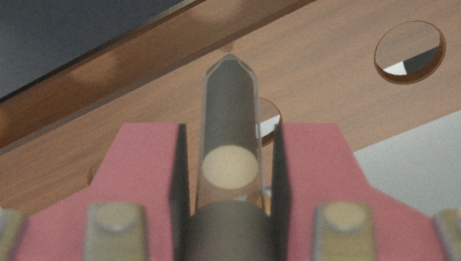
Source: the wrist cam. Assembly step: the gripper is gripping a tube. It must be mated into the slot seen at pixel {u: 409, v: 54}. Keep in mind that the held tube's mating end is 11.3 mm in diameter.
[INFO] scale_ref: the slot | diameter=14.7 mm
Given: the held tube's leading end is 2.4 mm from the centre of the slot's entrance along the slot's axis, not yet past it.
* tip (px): x=230, y=59
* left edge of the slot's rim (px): x=376, y=62
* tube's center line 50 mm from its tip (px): x=230, y=220
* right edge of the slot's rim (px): x=444, y=45
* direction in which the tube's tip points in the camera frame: [0.00, -0.68, 0.74]
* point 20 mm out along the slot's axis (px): x=431, y=104
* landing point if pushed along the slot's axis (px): x=230, y=53
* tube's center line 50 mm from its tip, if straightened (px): x=226, y=218
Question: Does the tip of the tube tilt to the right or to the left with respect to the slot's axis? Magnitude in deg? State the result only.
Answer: left, 1 degree
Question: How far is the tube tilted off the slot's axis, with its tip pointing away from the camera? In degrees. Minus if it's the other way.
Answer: -1
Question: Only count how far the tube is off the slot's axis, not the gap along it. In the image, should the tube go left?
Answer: No
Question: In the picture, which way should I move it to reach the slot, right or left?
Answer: right
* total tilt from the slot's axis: 1 degree
